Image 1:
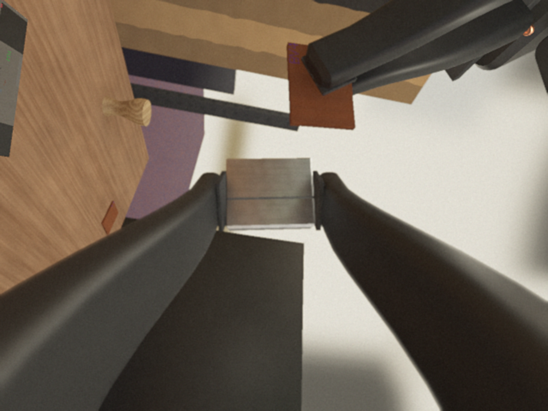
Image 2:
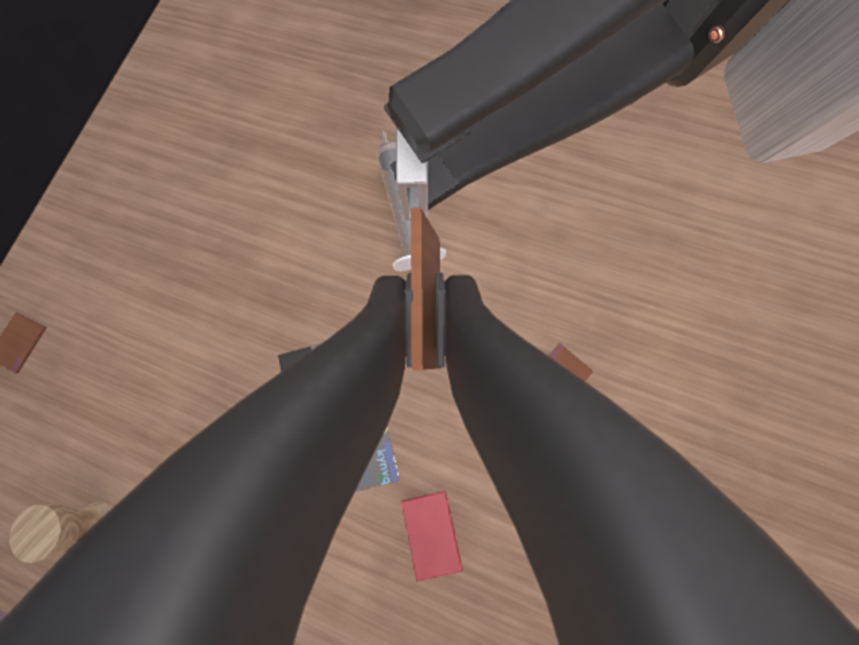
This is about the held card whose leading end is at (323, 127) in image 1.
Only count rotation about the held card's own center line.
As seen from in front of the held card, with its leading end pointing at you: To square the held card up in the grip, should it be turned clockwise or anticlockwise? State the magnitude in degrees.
10 deg anticlockwise
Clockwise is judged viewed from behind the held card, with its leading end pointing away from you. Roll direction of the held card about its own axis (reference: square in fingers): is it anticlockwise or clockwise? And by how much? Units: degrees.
10 deg anticlockwise
